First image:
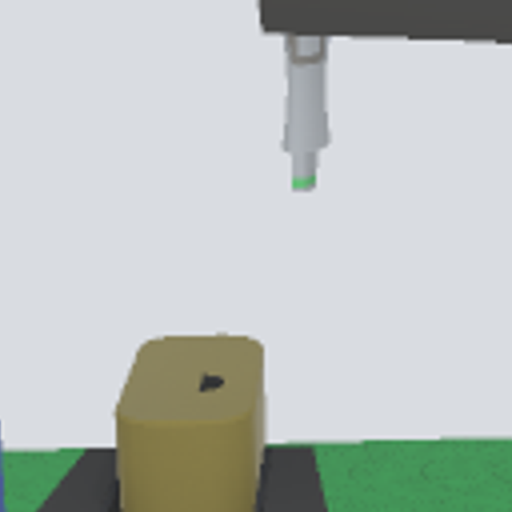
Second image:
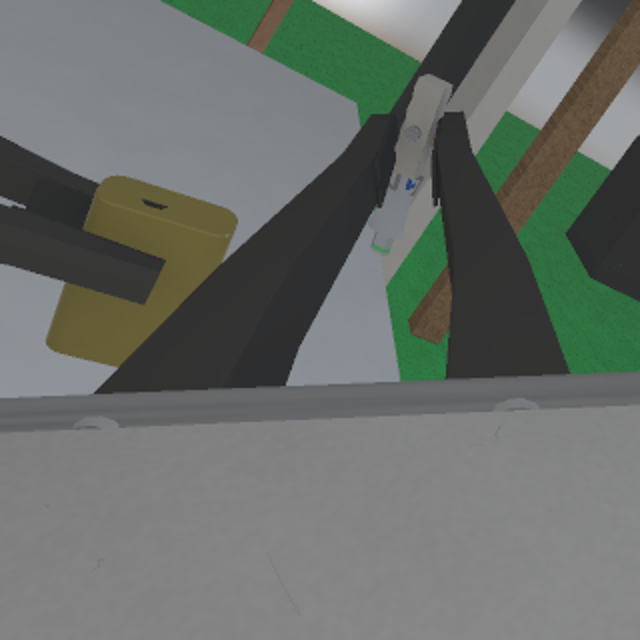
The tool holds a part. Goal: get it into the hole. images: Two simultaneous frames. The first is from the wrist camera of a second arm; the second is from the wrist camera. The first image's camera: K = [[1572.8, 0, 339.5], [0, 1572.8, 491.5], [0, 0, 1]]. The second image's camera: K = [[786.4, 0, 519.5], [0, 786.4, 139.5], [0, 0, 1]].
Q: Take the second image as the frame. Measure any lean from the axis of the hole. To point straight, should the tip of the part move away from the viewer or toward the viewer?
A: toward
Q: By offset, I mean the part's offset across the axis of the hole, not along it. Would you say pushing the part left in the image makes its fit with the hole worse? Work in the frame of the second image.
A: No
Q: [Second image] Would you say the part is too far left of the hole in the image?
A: No
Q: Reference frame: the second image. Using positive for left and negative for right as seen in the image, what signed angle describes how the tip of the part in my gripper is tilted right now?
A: -6°
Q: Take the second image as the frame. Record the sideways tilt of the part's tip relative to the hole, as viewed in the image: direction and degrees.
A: Right, 6°
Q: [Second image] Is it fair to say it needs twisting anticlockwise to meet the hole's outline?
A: Yes
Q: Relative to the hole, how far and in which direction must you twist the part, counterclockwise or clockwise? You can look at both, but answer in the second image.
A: Twist it 29° counterclockwise.
